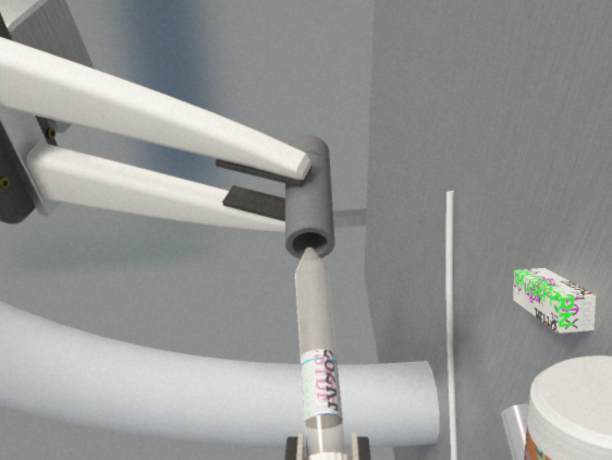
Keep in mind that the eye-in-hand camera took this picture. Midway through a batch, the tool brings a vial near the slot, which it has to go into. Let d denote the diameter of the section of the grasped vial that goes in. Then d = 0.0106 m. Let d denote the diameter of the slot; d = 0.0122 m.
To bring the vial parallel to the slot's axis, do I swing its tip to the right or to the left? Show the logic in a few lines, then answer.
Tip at (309, 249)
50 mm back along its center line: (321, 389)
If it were straight, that would be at (313, 383)
The difference has a component of 7.1 px to the right
At about 3.54 px/mm, that's 7.1 / 3.54 = 2.0 mm
Its tail end leans asin(2.0 / 50) = 2° that way, so its tip points to the left
Answer: right

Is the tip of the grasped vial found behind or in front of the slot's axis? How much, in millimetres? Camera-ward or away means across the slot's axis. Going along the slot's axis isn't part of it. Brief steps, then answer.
Tip at (309, 249), slot at (310, 244)
Gap along the axis ≈ 7.0 mm
Pushed straight in, it lands at (309, 233)
Its miss has a component of 10.8 px toward the viewer
Scale that way ≈ 2.05 px/mm
Offset = 10.8 / 2.05 = 5.3 mm
Answer: in front, 5.3 mm

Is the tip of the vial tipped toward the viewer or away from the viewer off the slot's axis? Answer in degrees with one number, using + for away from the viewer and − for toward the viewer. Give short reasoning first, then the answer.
If it were straight, the vial would be seen about 48° from end-on
It's seen about 52° from end-on
Its tail end leans 52 - 48 = 4° away from the viewer, so its tip points toward the viewer
Answer: -4
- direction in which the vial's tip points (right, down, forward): [-0.08, -0.85, 0.51]
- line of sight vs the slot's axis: 47 degrees
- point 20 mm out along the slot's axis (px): (311, 290)
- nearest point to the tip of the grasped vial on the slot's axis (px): (310, 260)
